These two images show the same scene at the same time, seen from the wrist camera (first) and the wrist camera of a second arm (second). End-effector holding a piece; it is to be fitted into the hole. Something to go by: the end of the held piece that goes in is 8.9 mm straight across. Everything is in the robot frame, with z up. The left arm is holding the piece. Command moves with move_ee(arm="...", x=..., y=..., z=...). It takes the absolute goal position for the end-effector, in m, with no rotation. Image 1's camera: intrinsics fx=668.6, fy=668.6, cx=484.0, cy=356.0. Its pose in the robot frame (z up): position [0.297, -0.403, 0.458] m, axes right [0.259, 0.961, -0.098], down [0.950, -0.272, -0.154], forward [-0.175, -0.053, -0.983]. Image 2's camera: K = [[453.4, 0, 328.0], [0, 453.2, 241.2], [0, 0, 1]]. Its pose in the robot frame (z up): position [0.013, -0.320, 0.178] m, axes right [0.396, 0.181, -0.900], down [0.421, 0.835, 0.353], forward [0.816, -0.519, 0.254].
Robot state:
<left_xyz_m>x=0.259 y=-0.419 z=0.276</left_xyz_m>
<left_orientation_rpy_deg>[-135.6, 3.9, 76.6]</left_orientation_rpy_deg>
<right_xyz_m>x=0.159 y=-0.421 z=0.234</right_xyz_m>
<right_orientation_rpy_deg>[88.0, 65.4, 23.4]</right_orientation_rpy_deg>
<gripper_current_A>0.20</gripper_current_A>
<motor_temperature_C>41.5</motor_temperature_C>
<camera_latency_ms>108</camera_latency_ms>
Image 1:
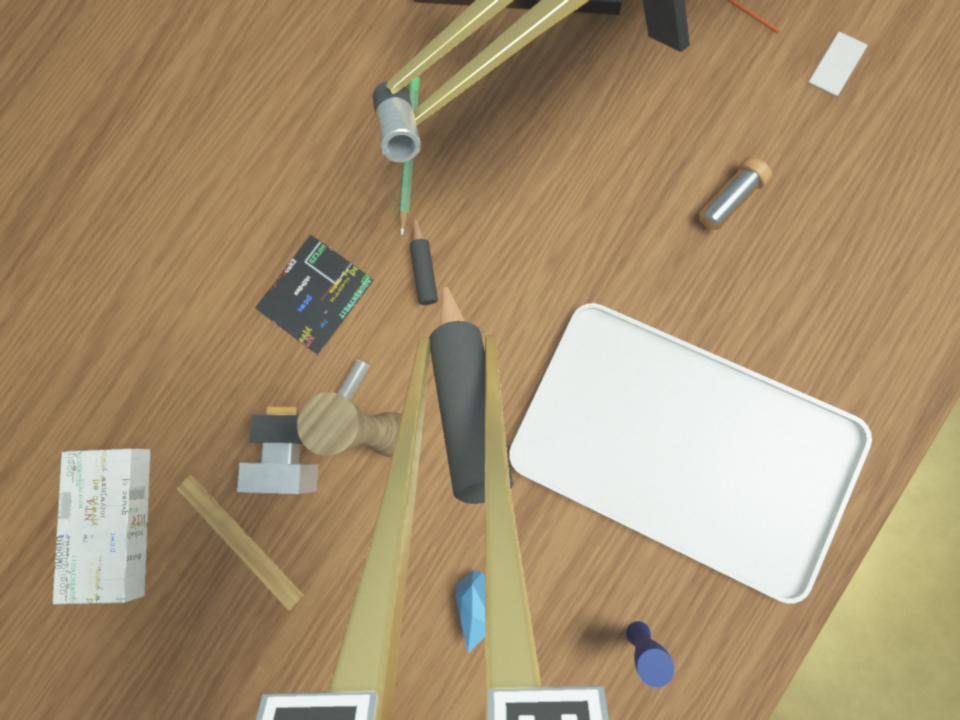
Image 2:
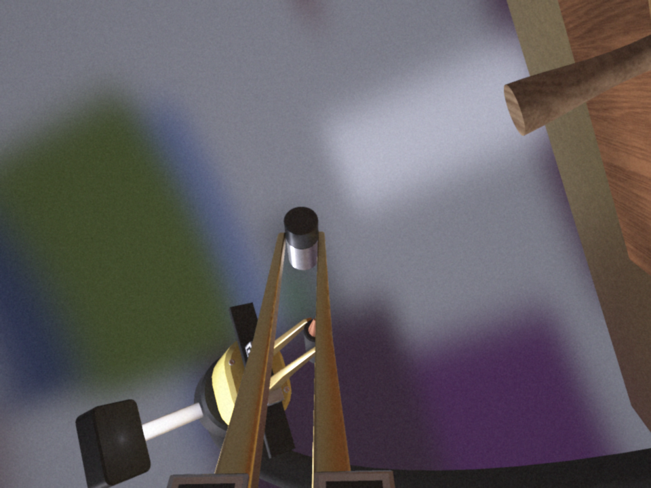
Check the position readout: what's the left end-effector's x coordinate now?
0.259
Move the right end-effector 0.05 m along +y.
move_ee(arm="right", x=0.159, y=-0.371, z=0.234)
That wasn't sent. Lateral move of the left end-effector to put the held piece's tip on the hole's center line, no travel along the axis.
move_ee(arm="left", x=0.258, y=-0.423, z=0.279)
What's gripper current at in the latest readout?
0.20 A
